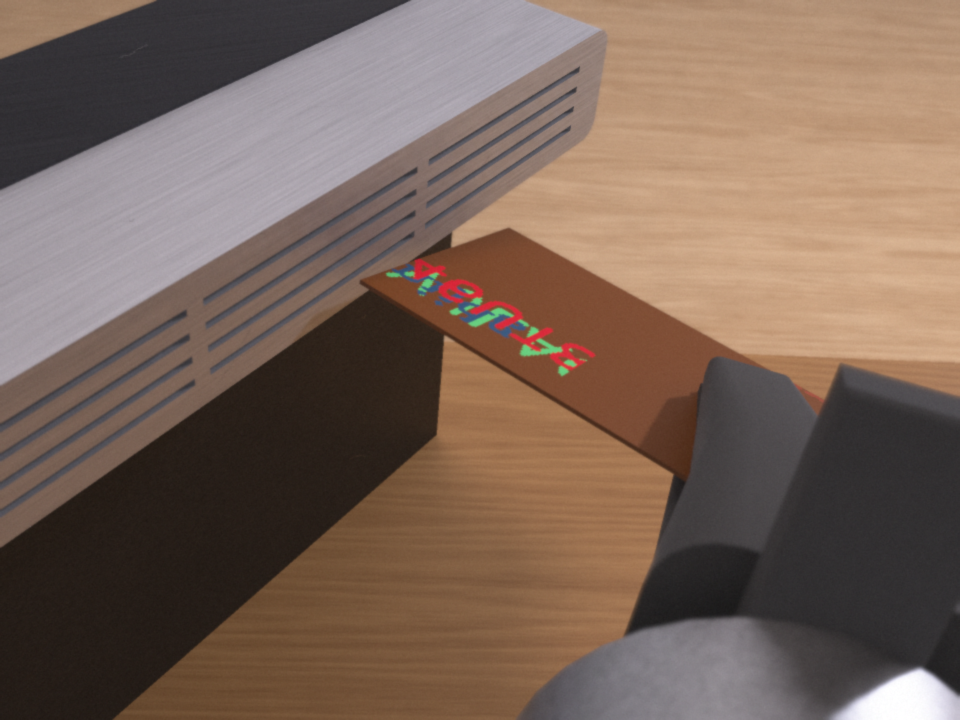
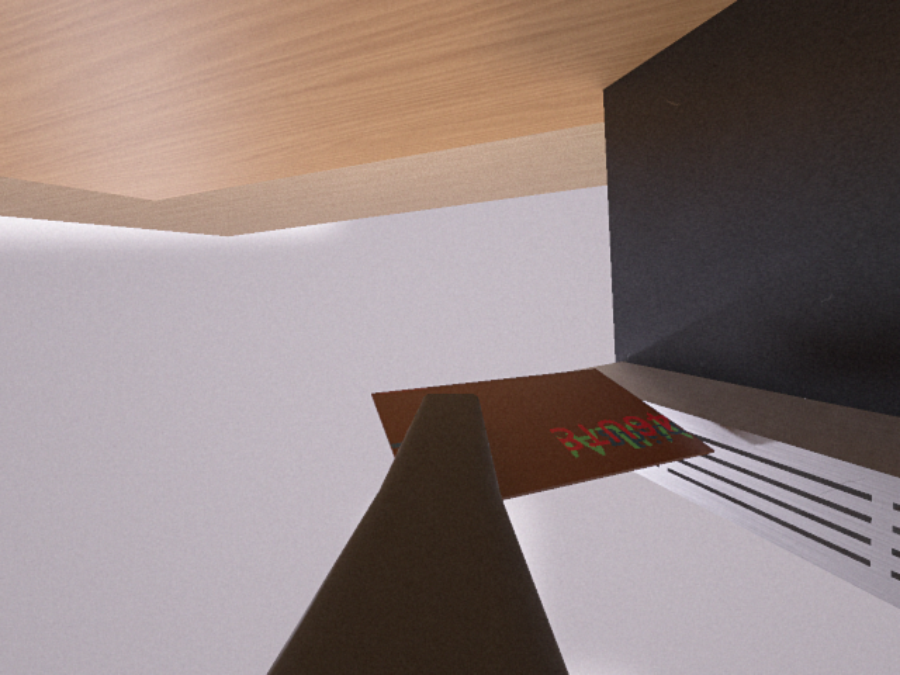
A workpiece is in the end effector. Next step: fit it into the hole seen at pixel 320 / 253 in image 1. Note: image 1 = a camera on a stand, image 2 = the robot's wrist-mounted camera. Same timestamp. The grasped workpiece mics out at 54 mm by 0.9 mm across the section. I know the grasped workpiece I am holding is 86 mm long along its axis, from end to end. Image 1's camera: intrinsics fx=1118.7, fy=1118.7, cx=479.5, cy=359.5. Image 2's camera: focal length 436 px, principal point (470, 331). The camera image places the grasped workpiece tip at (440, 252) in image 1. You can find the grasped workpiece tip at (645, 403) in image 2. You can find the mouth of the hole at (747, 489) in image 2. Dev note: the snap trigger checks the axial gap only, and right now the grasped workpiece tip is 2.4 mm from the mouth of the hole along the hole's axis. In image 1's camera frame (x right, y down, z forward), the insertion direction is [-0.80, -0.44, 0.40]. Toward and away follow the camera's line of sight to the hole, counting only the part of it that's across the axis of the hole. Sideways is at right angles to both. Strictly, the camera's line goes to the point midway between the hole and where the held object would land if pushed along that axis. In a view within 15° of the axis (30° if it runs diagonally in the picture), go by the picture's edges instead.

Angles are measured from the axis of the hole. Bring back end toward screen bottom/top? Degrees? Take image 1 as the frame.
Toward screen top, 3°
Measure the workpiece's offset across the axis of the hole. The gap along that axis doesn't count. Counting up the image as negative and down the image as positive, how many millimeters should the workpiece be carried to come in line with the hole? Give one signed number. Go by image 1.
+10.6 mm
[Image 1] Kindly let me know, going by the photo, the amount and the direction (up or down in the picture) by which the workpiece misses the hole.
Up, 10.6 mm
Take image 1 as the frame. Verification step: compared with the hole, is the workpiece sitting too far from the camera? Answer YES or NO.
YES
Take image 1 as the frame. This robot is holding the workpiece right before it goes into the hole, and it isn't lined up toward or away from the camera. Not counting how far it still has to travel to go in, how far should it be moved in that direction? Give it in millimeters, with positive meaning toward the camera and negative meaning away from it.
+35.4 mm
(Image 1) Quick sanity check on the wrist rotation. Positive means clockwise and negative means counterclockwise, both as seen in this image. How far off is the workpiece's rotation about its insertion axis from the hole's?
16°
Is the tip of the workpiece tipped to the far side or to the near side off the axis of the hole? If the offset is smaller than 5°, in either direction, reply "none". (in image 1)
none
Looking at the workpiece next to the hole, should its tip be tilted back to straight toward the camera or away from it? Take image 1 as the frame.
Its tip should be tilted back away from the camera.
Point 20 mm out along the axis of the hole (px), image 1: (408, 299)
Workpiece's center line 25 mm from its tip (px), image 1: (539, 309)
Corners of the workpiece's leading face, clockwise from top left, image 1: (364, 277), (505, 227), (503, 231), (362, 281)
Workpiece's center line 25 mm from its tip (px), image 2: (583, 413)
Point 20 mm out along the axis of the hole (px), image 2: (692, 509)
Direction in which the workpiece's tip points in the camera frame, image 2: [0.93, -0.06, 0.37]
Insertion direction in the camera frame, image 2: [0.92, -0.12, 0.36]
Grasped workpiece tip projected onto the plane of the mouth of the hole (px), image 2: (651, 402)
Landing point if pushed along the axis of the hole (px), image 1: (430, 247)
